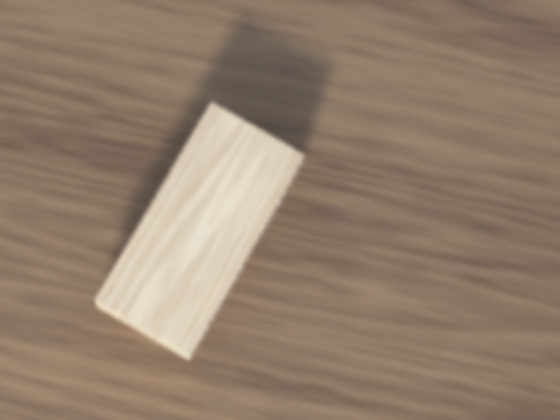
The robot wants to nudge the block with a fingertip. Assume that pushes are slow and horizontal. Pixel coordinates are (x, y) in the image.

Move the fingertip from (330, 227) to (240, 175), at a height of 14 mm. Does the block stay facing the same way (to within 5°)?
No
